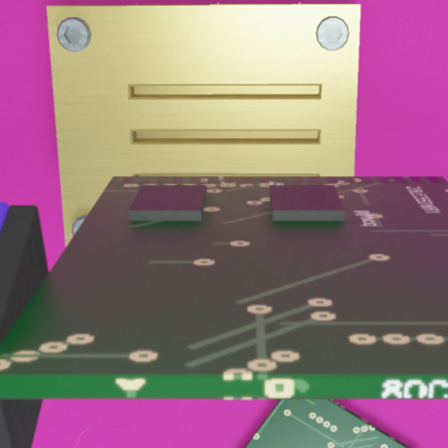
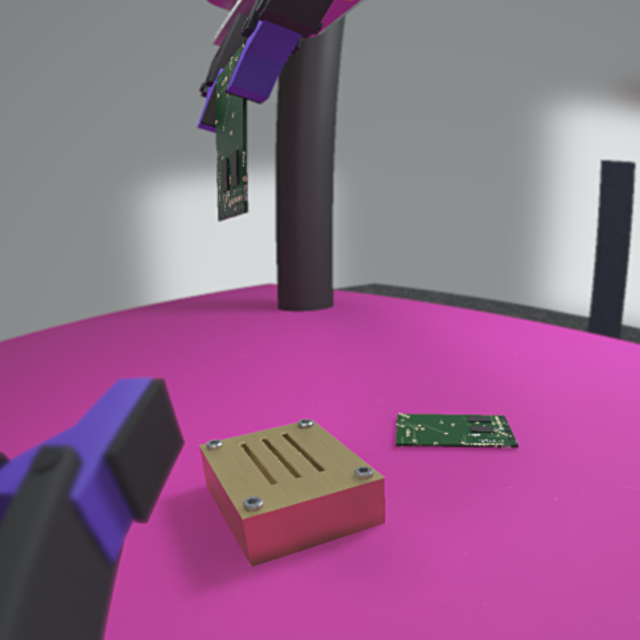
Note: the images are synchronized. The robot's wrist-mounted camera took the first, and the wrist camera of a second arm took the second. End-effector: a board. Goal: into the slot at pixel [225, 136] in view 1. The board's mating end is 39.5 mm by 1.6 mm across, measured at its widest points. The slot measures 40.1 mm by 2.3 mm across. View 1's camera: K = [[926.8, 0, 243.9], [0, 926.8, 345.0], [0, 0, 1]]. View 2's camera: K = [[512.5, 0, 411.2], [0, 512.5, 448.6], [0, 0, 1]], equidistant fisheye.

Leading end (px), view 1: (277, 182)
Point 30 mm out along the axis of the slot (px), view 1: (215, 161)
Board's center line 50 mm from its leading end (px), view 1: (301, 327)
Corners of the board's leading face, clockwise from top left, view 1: (114, 175), (441, 175), (440, 189), (115, 189)
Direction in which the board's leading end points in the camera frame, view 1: [0.00, -0.37, 0.93]
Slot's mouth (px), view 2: (279, 455)
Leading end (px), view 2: (231, 217)
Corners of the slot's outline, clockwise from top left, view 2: (260, 438), (265, 437), (301, 476), (296, 477)
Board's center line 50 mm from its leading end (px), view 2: (230, 86)
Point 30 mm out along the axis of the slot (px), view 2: (272, 382)
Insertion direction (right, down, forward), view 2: [-0.02, 0.90, 0.43]
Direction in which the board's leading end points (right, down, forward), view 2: [0.00, 0.92, 0.40]
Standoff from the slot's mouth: 90.7 mm
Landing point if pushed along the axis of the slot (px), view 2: (250, 449)
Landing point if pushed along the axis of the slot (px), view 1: (280, 96)

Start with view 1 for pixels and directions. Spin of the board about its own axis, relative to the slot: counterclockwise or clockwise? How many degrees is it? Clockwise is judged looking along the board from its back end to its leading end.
0°

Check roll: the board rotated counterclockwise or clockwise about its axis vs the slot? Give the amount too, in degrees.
0°

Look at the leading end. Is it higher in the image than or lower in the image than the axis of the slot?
Higher

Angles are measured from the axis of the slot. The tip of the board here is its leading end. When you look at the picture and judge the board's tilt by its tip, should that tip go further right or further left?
The tip should go further right.

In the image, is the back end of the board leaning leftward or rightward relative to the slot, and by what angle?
Rightward, 2°

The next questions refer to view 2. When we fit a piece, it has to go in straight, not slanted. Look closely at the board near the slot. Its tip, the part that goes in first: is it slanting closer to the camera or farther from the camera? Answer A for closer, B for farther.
A

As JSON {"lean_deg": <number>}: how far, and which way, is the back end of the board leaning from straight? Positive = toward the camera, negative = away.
{"lean_deg": -2}
